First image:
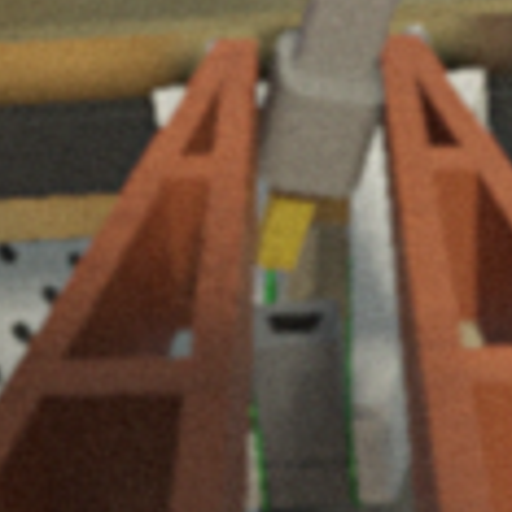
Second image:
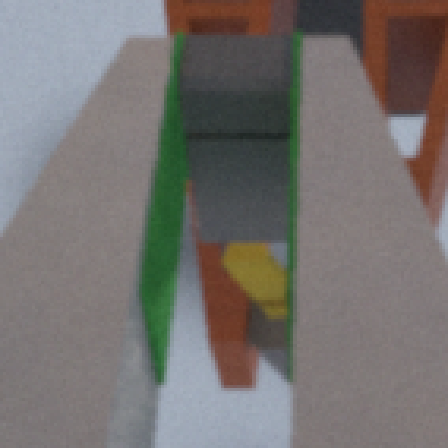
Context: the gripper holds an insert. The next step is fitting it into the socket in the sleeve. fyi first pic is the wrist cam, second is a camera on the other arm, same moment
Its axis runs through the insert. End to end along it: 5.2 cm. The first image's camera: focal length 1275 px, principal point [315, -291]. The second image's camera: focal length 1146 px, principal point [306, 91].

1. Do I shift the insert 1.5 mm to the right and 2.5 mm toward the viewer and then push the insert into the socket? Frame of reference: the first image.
No. That move goes the wrong way. Tilt the insert's rear end 18° to the left and 9° away from the viewer, pivoting on its leading end. Roll it 7° clockwise, as seen from its rear end. Shift the insert 1.5 mm to the right and 2.5 mm away from the viewer. Then slide it straight in.

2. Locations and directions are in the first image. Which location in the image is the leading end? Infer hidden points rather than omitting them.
[275, 261]

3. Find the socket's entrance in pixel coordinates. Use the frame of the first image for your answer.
[294, 322]

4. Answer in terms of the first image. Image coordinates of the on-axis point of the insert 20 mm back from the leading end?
[316, 124]

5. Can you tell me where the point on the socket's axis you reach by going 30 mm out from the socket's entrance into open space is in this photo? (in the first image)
[270, 98]

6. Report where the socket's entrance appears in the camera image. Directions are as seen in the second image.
[248, 214]

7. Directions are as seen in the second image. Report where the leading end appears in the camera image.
[244, 251]

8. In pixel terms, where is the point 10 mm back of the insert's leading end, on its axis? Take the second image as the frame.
[275, 289]

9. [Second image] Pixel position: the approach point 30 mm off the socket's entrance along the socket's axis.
[260, 358]

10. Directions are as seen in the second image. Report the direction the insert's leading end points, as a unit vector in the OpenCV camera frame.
[-0.33, -0.56, -0.76]

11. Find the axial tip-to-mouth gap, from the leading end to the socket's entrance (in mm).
10.8

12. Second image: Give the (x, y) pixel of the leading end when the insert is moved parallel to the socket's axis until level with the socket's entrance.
[239, 193]

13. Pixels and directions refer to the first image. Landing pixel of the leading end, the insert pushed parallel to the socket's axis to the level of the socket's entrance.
[283, 340]
